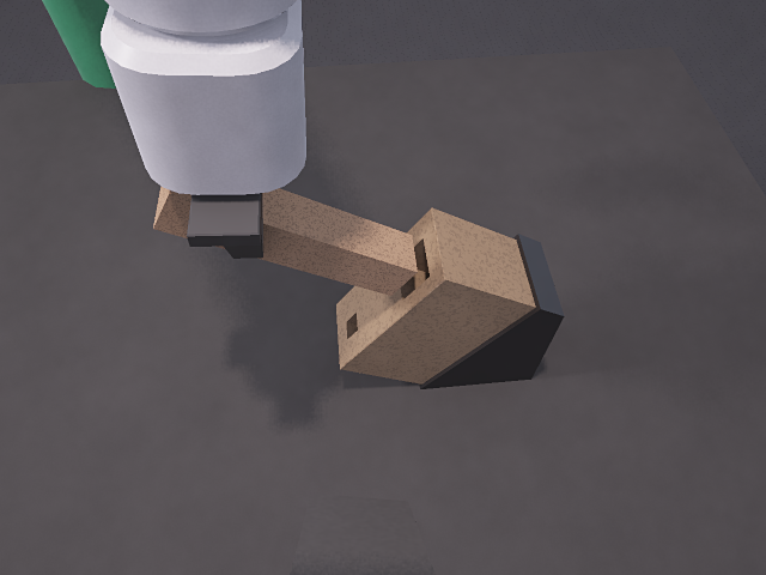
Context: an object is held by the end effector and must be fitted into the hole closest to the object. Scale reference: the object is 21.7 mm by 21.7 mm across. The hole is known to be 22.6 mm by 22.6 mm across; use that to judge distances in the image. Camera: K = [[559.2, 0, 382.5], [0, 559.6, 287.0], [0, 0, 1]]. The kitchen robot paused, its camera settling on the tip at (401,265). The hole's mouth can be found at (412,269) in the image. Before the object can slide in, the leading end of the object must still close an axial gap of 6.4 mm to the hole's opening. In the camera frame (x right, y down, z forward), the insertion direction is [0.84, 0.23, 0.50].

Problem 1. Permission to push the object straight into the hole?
Yes. It's lined up and straight, so guide it straight in.
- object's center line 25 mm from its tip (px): (356,251)
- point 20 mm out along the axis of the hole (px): (377,259)
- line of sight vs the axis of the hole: 58 degrees
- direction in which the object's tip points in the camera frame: [0.84, 0.24, 0.49]
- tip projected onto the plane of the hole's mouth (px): (412,269)
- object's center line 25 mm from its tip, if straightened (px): (356,252)
